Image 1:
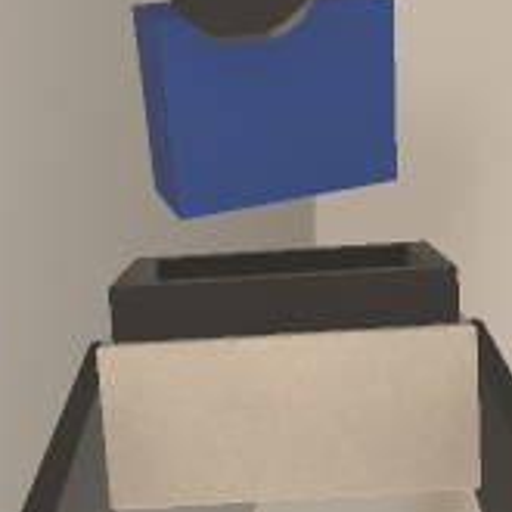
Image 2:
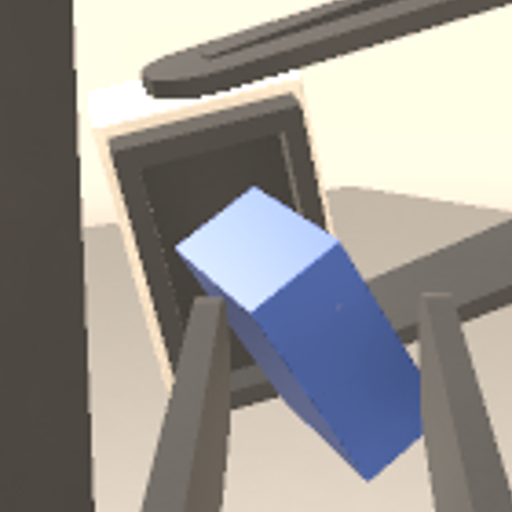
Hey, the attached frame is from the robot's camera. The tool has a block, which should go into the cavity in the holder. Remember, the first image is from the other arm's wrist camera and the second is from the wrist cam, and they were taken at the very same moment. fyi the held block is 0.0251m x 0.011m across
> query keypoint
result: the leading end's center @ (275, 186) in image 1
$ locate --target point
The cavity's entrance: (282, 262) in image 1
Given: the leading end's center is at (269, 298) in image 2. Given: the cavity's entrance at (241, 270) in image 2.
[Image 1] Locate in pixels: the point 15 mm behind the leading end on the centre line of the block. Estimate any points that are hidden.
(265, 52)
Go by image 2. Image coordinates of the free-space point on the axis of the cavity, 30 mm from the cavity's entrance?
(286, 388)
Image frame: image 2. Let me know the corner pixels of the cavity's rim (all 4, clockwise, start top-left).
(139, 168), (284, 131), (334, 362), (202, 399)
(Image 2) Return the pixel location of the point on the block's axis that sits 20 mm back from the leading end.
(352, 365)
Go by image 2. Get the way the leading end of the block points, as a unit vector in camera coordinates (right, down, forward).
[-0.47, -0.28, 0.84]
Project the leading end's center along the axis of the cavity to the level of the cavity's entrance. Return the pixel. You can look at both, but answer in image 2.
(257, 268)
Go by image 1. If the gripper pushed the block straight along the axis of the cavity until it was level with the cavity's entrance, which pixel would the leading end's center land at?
(279, 264)
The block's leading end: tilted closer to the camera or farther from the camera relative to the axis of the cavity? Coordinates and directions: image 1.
farther
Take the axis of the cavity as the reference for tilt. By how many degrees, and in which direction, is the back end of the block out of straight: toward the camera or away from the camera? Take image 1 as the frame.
15°, toward the camera
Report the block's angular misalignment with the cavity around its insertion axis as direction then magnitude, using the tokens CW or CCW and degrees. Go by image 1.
CCW 19
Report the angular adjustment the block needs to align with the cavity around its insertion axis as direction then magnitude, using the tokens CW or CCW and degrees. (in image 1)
CW 19
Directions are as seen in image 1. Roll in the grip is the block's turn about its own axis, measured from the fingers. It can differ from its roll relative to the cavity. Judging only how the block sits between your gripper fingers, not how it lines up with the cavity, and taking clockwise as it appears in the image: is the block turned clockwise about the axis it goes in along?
No
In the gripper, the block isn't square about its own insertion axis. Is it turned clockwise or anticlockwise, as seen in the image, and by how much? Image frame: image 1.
anticlockwise, 30°
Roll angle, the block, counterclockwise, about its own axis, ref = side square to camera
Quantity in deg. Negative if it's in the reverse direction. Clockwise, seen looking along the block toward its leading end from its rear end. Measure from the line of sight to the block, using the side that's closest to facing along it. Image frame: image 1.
+18
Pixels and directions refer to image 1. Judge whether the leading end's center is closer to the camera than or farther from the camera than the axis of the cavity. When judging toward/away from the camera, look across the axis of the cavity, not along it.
closer
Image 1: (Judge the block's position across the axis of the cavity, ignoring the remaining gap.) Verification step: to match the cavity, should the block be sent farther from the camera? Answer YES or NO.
YES
